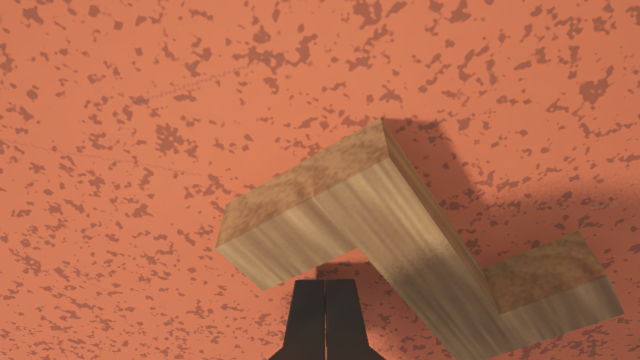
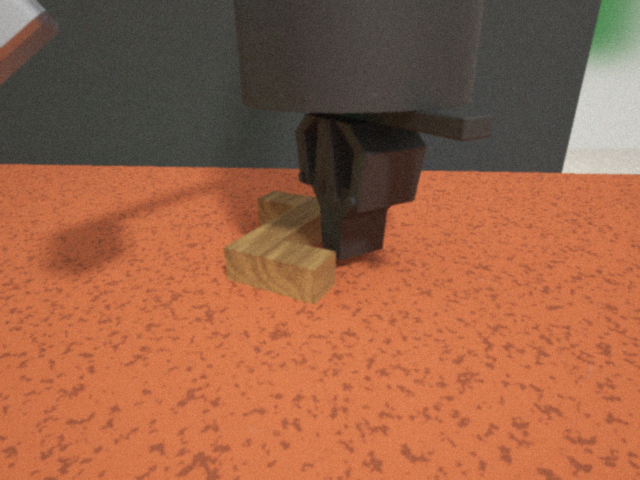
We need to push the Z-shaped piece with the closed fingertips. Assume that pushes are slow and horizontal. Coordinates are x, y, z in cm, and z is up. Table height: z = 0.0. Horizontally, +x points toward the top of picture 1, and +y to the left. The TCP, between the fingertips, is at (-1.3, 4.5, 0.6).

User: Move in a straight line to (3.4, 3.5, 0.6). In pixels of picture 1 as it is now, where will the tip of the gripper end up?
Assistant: (376, 161)

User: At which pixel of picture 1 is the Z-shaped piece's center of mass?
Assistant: (427, 259)

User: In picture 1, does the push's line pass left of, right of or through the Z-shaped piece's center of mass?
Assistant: Left of it

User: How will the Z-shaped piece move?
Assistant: It slides, and turns clockwise by about 35° (seen from above).

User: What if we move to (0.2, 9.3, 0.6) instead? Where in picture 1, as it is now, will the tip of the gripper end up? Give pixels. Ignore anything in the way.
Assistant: (133, 269)
